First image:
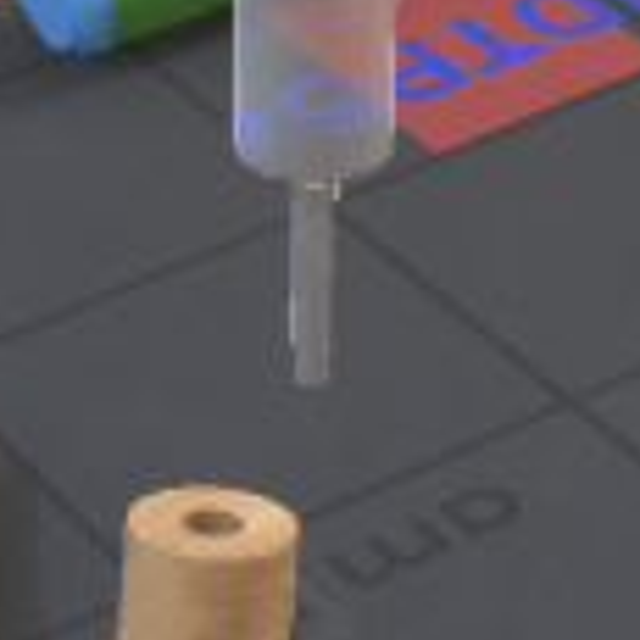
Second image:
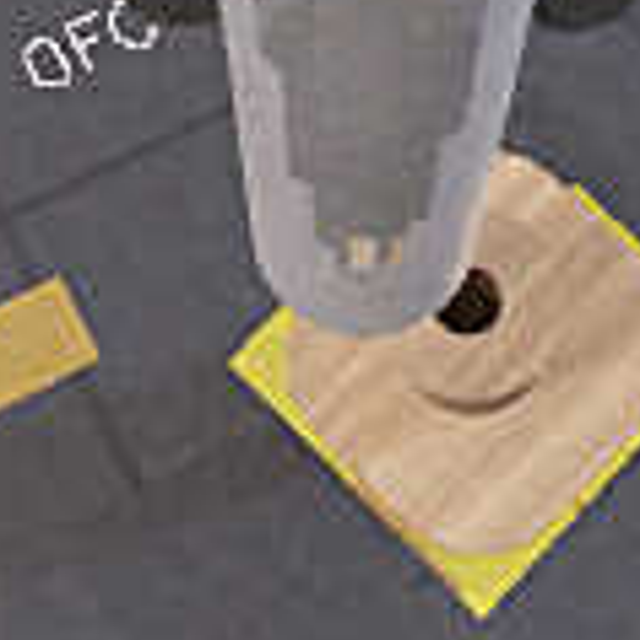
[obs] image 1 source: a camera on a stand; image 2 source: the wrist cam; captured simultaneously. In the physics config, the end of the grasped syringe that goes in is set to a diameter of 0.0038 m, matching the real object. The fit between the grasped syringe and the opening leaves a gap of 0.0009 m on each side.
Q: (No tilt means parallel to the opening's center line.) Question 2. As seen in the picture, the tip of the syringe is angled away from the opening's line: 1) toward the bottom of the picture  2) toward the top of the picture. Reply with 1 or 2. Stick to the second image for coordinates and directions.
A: 1
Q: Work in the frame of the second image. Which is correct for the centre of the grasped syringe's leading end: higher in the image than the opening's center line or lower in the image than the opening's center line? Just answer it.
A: Lower
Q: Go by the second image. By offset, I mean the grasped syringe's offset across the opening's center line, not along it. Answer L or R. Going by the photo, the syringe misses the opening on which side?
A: L
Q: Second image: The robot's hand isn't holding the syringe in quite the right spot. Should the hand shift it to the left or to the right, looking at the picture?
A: It should shift it to the right.
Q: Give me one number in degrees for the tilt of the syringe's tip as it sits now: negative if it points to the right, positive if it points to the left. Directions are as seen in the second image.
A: +4°
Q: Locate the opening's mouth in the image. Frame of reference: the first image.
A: (213, 523)
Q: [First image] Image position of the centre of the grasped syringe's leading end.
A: (311, 376)
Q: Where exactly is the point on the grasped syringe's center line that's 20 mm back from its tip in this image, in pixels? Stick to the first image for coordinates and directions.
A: (313, 175)
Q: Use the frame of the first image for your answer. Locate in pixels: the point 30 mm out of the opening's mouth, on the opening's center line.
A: (240, 199)
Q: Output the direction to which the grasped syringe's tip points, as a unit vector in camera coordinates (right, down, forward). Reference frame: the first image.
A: [-0.04, 0.89, 0.45]
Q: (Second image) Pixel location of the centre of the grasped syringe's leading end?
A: (359, 317)
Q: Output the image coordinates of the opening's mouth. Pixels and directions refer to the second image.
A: (467, 301)
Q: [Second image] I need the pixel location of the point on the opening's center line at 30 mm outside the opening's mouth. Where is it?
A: (461, 262)
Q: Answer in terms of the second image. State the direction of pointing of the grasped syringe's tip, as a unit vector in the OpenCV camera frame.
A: [0.01, 0.43, 0.90]
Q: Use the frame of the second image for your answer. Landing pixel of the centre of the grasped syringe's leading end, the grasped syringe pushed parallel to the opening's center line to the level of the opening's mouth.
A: (370, 330)
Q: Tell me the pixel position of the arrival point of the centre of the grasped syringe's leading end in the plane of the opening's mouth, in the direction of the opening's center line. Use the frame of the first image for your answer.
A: (298, 518)
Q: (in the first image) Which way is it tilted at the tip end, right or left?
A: right
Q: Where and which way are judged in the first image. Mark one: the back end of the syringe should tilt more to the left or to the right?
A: right
